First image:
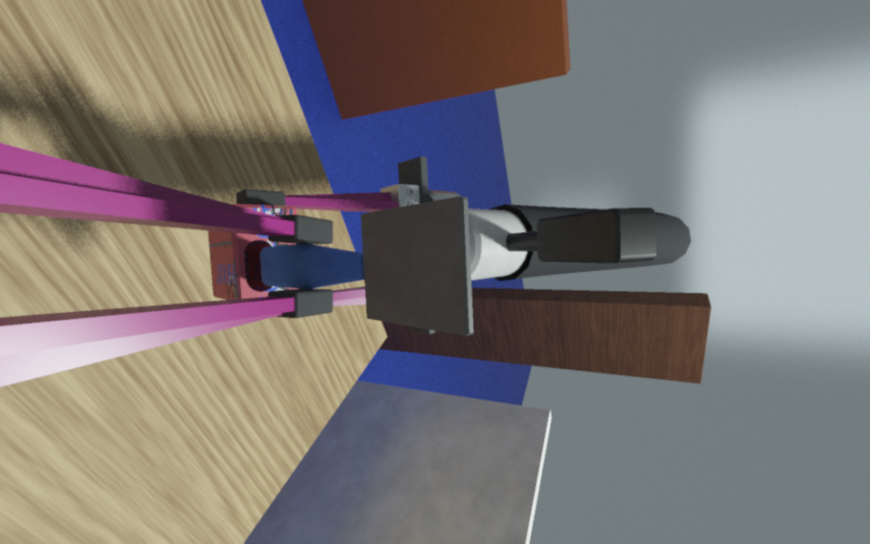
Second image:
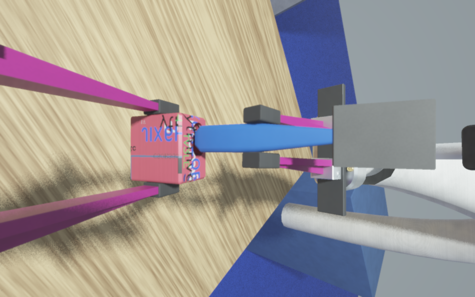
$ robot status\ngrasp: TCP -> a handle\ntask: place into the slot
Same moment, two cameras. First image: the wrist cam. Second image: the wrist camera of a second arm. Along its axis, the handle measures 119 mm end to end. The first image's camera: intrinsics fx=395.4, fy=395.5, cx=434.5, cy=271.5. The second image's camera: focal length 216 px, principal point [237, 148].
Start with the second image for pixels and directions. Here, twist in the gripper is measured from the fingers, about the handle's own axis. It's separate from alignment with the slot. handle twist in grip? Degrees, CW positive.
-4°
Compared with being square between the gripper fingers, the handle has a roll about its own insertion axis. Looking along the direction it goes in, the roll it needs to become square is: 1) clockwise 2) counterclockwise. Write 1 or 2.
1
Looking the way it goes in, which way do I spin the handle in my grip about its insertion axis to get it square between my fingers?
Clockwise
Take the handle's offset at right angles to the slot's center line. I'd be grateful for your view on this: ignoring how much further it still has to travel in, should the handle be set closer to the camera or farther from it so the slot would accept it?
farther
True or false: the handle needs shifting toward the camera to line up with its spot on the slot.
False
